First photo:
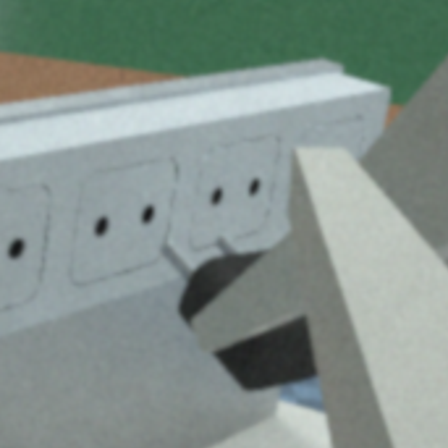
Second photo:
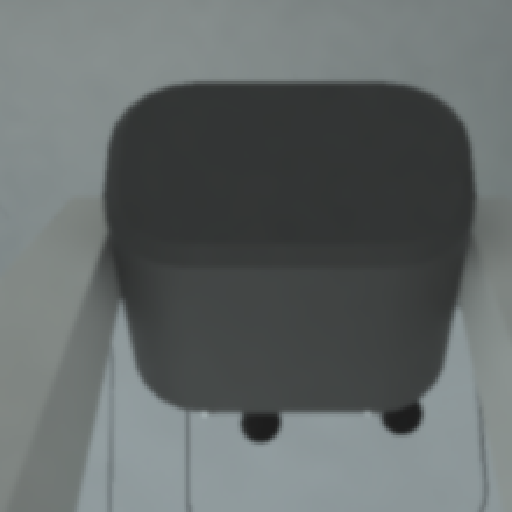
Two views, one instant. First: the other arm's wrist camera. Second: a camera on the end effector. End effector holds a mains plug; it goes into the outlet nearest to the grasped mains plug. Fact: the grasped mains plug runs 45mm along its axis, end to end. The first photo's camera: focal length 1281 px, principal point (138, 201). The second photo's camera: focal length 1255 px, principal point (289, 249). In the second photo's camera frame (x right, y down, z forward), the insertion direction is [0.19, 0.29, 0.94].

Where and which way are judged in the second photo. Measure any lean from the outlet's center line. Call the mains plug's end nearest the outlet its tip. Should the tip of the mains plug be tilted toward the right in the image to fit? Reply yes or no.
yes
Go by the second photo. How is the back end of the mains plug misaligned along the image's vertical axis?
Tilted up
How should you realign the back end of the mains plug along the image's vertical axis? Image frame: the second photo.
Tilt it down
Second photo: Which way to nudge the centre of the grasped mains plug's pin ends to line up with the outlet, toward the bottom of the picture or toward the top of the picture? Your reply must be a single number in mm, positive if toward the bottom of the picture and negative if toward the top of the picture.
-2
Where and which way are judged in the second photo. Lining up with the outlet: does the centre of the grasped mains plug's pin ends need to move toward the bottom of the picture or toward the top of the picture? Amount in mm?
2 mm up
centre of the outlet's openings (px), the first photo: (125, 220)
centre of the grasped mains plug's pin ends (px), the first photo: (194, 242)
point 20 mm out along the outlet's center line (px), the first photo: (182, 245)
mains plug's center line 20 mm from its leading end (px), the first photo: (239, 291)
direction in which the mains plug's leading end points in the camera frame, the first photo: [-0.54, -0.60, 0.60]
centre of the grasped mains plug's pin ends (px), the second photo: (289, 400)
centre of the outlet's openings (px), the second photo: (330, 418)
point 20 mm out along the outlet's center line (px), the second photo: (303, 391)
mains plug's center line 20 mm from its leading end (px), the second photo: (289, 309)
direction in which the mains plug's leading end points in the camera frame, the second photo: [0.00, 0.57, 0.82]
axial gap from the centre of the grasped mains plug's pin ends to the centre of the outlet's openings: 23 mm
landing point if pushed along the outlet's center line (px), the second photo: (322, 429)
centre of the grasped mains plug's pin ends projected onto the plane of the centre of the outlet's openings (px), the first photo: (129, 214)
